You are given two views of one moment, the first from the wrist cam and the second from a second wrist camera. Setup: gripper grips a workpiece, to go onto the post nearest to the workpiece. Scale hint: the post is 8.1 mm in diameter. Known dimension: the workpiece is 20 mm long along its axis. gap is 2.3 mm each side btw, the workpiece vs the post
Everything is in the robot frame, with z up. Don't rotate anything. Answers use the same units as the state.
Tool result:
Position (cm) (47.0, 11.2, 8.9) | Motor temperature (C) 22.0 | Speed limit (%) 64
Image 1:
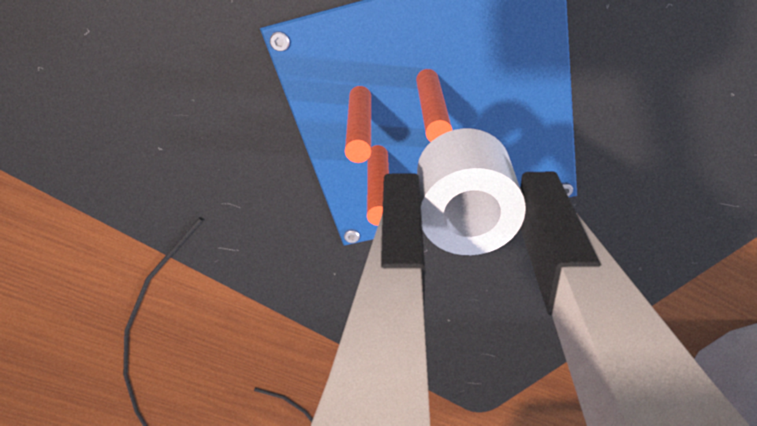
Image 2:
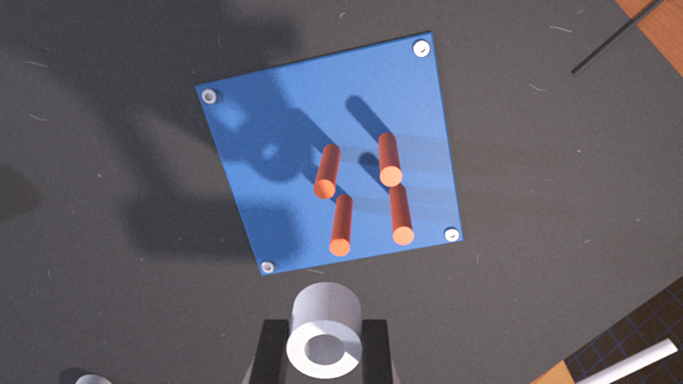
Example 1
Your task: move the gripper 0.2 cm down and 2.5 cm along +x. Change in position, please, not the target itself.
(2.5, 0.0, -0.2)
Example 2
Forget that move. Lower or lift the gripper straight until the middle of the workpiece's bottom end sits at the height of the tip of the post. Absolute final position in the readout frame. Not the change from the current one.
(47.0, 11.2, 5.7)
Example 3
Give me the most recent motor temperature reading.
22.0 C
